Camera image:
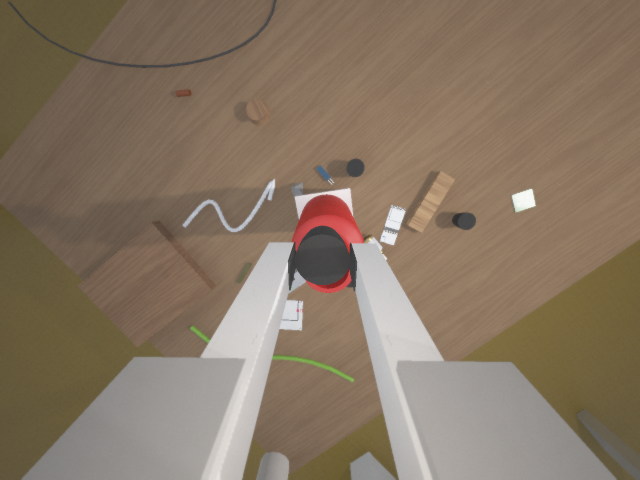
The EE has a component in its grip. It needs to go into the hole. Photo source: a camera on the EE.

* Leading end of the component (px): (322, 243)
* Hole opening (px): (328, 270)
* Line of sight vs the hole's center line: 27°
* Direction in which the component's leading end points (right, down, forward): [0.01, -0.34, 0.94]
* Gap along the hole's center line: 0.6 cm
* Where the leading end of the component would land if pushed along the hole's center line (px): (322, 240)
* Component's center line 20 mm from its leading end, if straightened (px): (322, 258)

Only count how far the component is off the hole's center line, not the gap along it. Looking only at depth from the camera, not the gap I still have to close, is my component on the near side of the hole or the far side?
It's on the near side.

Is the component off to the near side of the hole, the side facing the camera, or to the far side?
near

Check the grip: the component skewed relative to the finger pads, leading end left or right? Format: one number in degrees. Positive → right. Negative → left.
0

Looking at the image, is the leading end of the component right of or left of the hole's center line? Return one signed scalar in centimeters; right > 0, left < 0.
-0.3

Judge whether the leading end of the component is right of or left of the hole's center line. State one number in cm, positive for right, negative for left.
-0.3

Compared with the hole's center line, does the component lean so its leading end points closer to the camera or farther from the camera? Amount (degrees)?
0°
